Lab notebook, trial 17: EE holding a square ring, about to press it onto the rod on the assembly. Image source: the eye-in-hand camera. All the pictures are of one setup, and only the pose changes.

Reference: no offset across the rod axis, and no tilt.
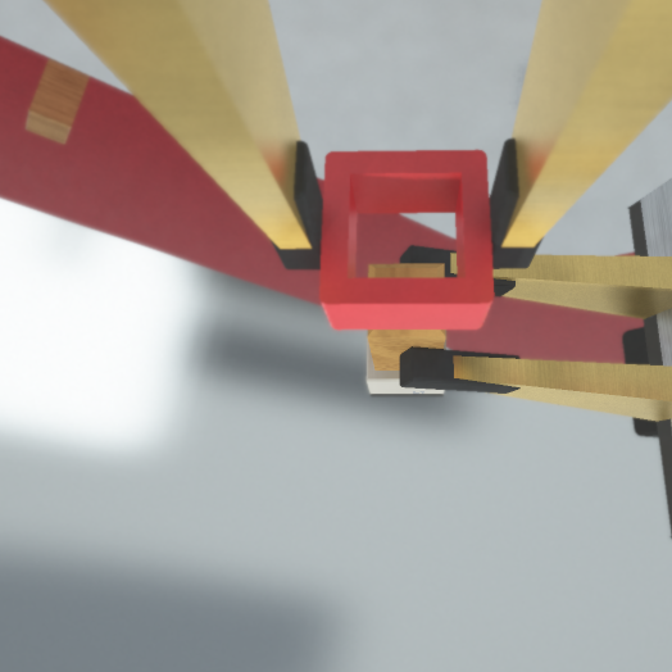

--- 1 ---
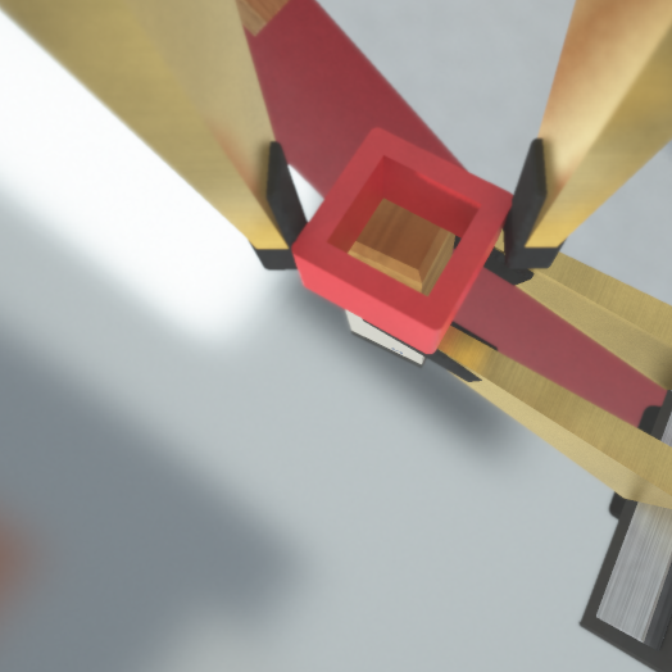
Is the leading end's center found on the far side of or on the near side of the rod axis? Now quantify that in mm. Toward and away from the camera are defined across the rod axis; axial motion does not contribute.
Near side, 11 mm
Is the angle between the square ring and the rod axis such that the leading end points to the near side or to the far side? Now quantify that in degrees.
Near side, 0.8 degrees

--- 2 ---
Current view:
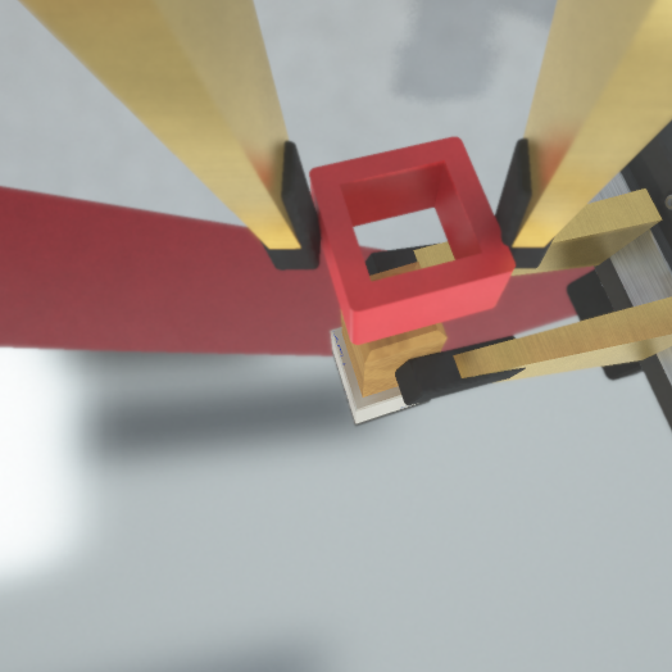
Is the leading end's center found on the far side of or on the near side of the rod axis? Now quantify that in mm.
Far side, 7 mm
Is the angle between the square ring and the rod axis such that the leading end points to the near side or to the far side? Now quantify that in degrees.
Near side, 4.1 degrees

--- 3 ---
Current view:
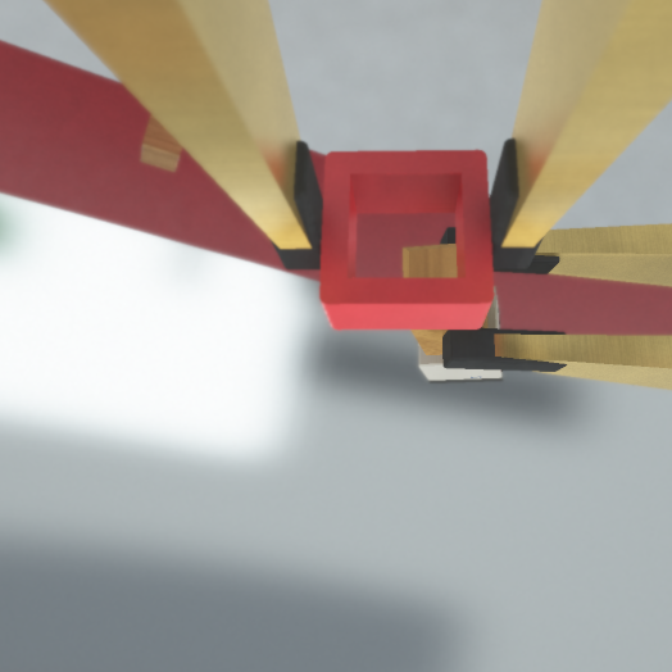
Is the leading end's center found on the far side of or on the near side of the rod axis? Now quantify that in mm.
Near side, 4 mm
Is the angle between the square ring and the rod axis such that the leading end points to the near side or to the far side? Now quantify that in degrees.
Far side, 3.8 degrees

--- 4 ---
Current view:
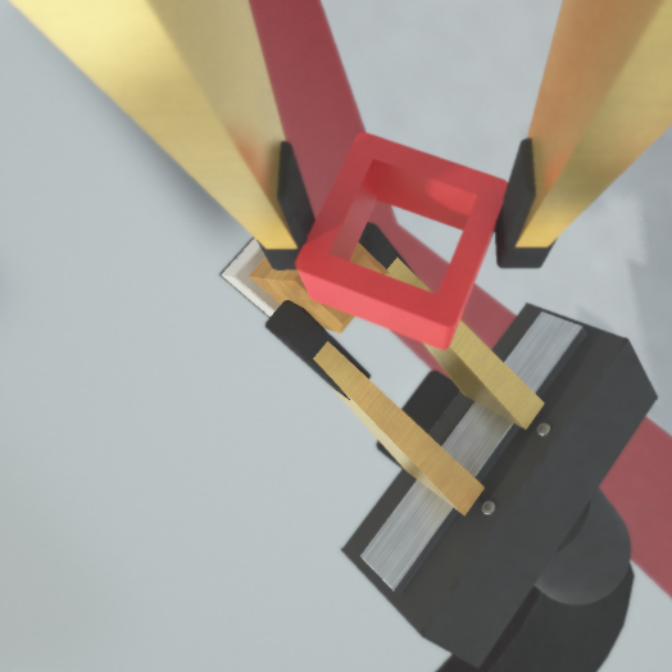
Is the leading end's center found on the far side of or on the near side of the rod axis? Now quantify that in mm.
Far side, 8 mm
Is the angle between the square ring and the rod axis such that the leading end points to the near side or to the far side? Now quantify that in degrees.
Far side, 25.7 degrees

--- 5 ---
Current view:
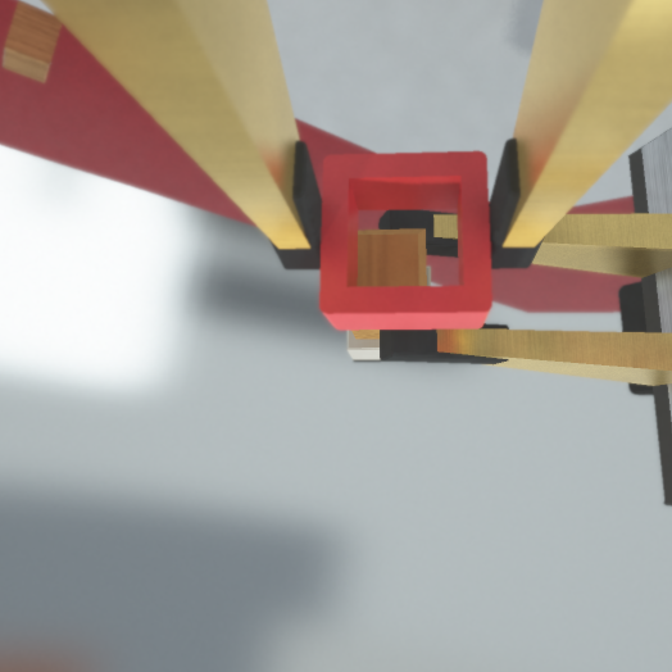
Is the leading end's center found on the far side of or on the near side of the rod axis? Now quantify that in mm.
Near side, 1 mm

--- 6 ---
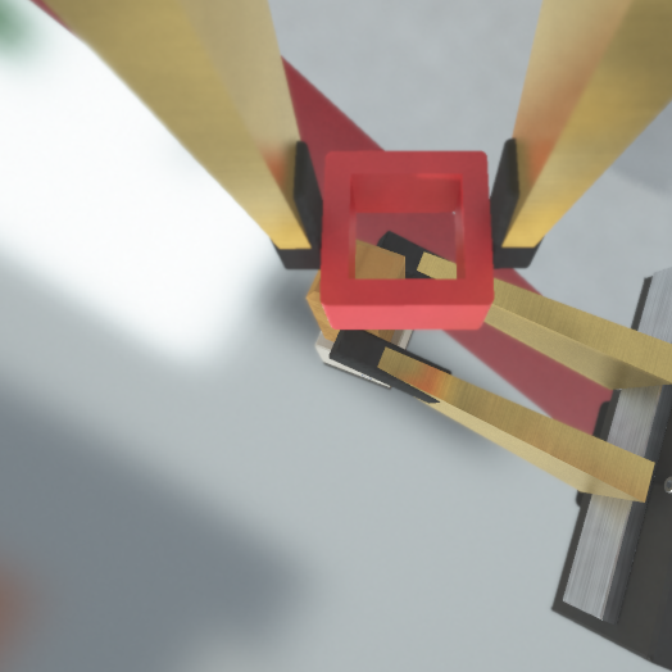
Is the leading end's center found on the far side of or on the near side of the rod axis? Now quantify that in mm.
Near side, 8 mm
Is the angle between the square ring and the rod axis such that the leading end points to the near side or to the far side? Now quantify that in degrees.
Far side, 1.2 degrees

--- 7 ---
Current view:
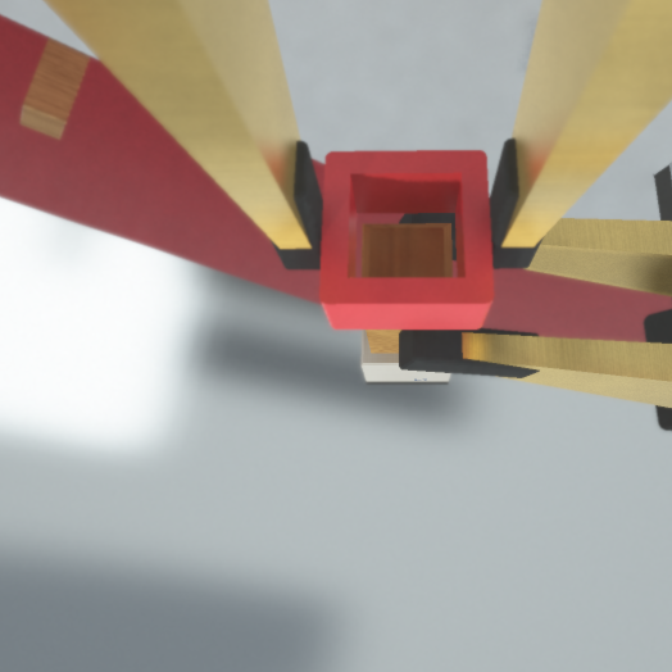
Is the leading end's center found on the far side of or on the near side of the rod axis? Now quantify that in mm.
Far side, 1 mm
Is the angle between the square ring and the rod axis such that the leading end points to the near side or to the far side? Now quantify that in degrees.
0.0 degrees
